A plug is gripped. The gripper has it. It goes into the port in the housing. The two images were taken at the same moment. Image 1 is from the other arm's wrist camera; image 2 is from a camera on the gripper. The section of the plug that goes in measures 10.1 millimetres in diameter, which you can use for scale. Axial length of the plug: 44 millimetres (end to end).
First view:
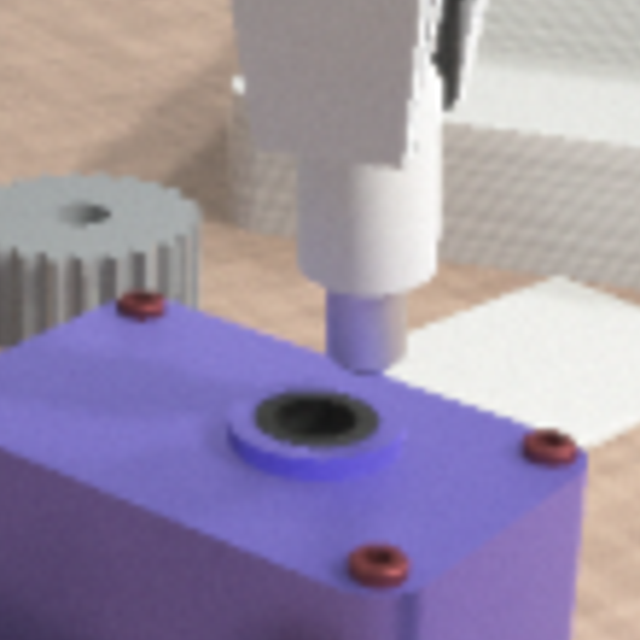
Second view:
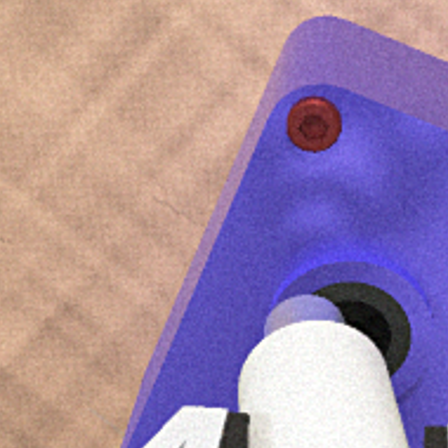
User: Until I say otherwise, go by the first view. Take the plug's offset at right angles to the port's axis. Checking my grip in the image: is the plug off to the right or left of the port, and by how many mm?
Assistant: Right, 5.9 mm
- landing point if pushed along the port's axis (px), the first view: [364, 403]
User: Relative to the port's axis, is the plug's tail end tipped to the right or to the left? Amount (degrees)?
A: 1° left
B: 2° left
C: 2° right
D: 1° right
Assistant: B
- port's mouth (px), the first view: [316, 418]
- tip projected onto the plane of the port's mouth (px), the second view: [305, 303]
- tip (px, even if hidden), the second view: [303, 325]
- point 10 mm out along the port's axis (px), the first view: [318, 344]
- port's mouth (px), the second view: [350, 336]
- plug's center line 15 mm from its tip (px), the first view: [367, 253]
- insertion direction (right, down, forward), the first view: [-0.02, 0.92, 0.40]
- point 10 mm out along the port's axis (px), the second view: [350, 377]
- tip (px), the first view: [366, 360]
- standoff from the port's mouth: 0.0060 m
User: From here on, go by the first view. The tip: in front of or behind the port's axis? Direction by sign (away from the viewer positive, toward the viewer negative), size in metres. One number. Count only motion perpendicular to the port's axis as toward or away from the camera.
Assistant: +0.0047
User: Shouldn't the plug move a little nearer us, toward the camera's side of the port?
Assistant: Yes
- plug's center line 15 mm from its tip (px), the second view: [314, 392]
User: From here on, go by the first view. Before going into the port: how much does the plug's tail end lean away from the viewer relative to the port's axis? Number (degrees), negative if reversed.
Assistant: -7
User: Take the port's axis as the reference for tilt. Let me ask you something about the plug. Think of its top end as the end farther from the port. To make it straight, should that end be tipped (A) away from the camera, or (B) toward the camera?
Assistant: A
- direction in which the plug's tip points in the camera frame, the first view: [0.02, 0.87, 0.50]
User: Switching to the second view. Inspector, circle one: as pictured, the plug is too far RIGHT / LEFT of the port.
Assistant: Left
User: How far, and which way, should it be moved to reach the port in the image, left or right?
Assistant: 5.9 mm right
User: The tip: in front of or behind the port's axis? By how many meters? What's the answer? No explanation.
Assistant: in front, 0.0046 m
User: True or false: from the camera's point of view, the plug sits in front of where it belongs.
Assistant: True
